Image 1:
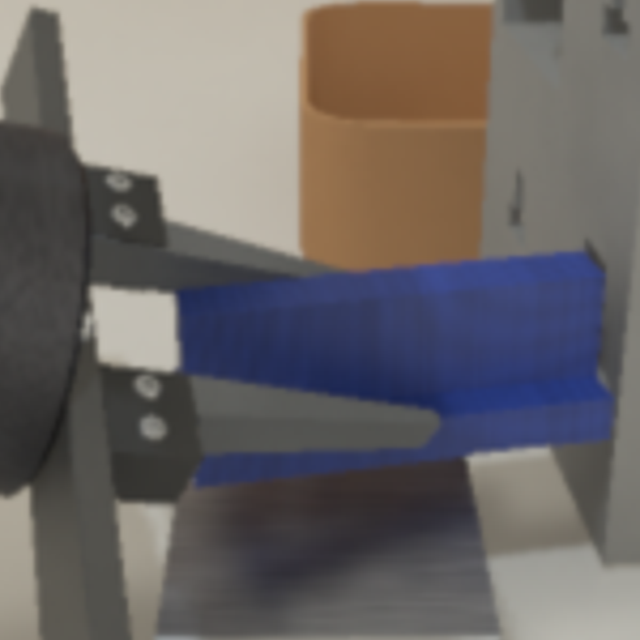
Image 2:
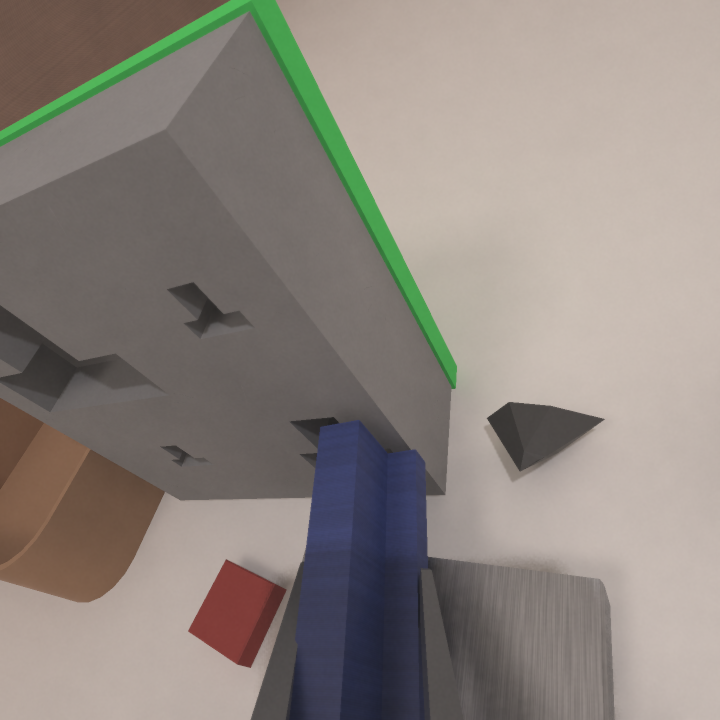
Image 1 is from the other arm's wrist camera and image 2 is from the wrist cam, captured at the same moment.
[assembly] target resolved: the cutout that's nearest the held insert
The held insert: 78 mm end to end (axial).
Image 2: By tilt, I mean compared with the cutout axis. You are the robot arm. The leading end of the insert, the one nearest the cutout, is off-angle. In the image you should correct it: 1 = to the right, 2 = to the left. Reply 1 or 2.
1
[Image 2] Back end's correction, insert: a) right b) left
b
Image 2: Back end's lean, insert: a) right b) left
a
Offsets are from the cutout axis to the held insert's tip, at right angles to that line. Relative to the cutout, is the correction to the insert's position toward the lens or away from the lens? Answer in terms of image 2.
Away from the lens
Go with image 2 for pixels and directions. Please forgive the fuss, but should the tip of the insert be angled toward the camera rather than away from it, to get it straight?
Yes
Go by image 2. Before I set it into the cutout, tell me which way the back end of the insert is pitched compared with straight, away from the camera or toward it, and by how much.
Toward the camera by 2°
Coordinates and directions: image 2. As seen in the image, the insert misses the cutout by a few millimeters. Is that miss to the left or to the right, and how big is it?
To the right, 7.7 mm
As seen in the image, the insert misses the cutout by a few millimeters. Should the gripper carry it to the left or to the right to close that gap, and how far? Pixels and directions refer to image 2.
To the left, 7.7 mm
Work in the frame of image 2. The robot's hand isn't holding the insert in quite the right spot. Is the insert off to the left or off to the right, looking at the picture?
It's off to the right.
